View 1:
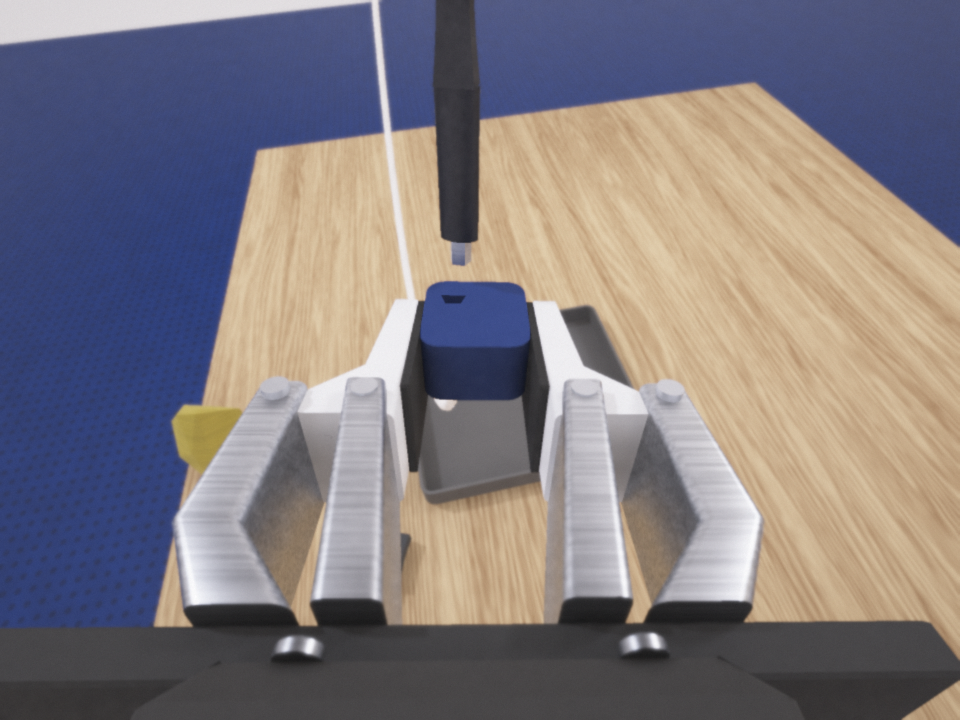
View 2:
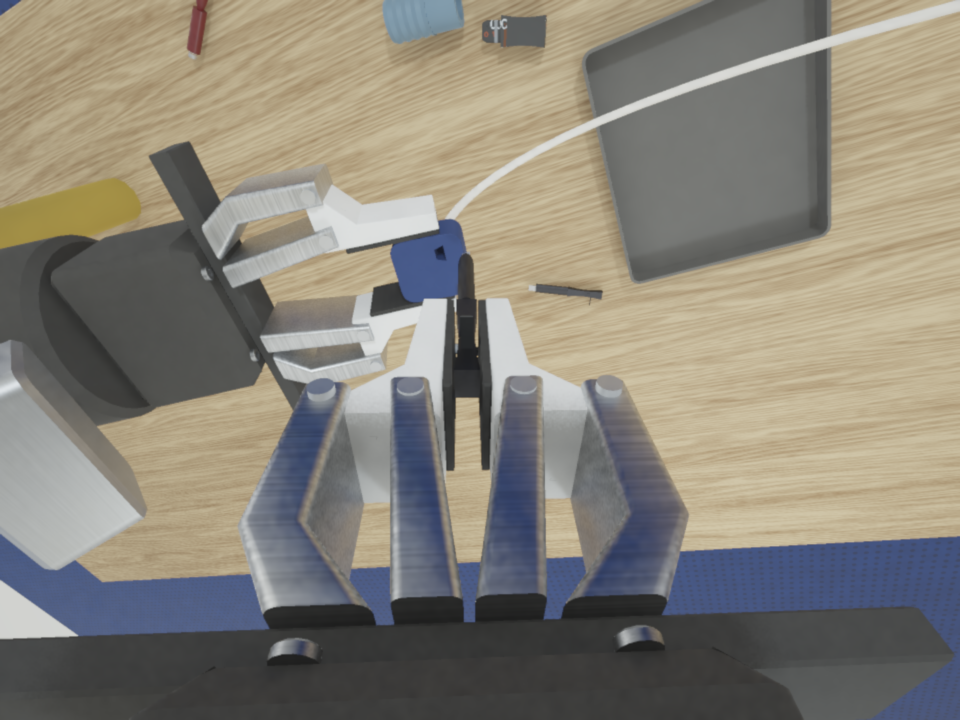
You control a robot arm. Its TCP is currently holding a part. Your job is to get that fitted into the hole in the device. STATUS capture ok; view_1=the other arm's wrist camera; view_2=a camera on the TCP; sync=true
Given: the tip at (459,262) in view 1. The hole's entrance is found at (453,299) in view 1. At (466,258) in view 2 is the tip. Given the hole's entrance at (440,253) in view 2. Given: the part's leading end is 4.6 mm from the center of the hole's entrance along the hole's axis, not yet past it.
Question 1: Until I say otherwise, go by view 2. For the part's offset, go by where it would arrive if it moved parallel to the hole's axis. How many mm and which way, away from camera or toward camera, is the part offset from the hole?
1.1 mm toward the camera.

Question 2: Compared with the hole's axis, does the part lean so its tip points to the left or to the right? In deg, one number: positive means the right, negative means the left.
0

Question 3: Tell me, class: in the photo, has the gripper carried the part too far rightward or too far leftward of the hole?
It has carried it too far rightward.

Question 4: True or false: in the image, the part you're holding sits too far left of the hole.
False

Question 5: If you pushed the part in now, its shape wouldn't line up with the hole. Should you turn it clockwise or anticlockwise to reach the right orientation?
Turn it anticlockwise.

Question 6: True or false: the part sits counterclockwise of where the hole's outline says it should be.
False.
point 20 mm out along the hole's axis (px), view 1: (450,218)
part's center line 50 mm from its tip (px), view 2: (466,334)
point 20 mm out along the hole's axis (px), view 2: (437,278)
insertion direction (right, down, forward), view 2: [-0.04, -0.59, 0.81]
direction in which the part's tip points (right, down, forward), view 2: [-0.04, -0.59, 0.81]
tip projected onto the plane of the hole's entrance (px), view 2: (465,252)
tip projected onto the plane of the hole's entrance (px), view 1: (460,279)

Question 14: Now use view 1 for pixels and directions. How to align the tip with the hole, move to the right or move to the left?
left

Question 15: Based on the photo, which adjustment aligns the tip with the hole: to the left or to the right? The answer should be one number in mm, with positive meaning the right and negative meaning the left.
-1.8

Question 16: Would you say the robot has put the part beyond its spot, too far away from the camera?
Yes
